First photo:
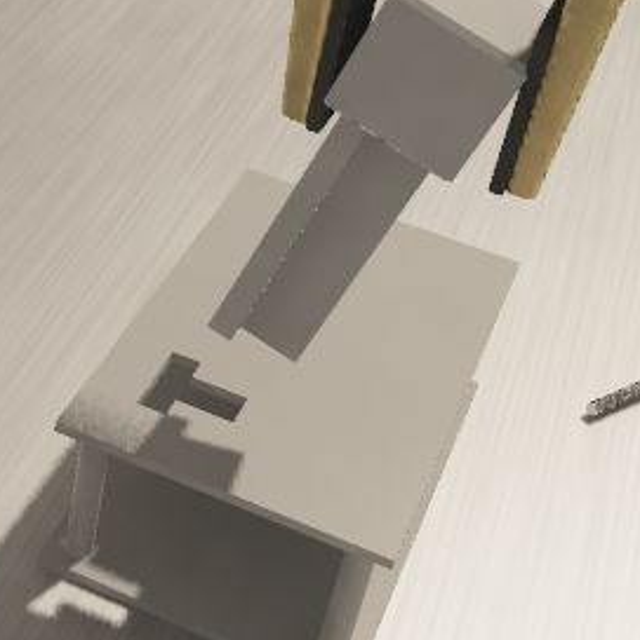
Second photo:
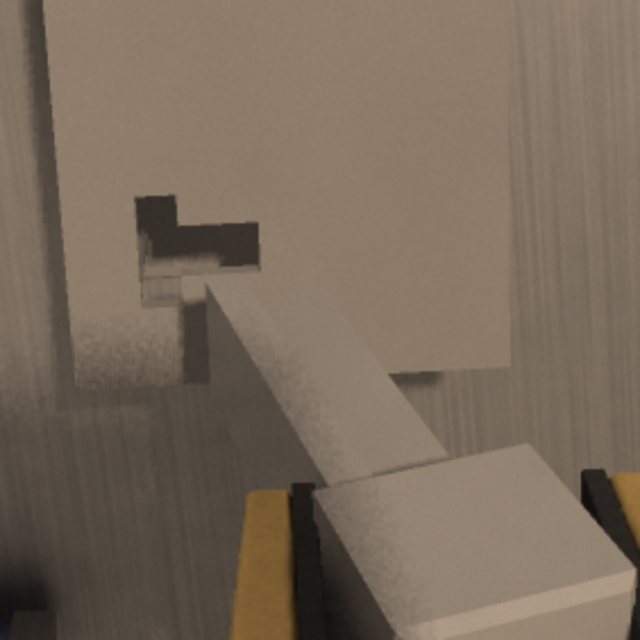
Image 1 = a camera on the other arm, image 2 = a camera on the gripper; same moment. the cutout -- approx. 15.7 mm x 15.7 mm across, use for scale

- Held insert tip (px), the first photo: x=262, y=327
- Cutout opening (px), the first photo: x=197, y=393
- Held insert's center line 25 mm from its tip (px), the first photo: x=334, y=219
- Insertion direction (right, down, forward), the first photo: [-0.12, 0.81, 0.57]
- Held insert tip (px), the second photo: x=268, y=327
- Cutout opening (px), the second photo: x=198, y=250
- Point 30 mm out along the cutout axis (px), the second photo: x=192, y=371
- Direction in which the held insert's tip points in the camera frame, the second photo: [-0.31, -0.22, 0.93]
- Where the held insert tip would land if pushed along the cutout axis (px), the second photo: x=265, y=254
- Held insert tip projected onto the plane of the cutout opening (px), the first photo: x=242, y=415
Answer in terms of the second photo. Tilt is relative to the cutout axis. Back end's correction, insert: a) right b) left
b
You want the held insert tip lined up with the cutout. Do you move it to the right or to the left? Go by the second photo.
Left
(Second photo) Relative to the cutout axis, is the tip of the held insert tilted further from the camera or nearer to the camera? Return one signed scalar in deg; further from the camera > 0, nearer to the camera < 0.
1.3
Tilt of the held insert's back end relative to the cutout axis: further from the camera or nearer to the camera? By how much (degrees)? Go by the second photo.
1.3 deg nearer
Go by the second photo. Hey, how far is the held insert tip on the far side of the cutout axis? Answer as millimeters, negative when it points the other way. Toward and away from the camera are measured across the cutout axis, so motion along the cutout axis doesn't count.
0.6
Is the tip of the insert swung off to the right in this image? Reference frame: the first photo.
No.
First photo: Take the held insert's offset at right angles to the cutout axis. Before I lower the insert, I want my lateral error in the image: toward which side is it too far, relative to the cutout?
The right.
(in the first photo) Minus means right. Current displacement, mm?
-8.1 mm
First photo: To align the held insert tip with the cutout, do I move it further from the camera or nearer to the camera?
Further
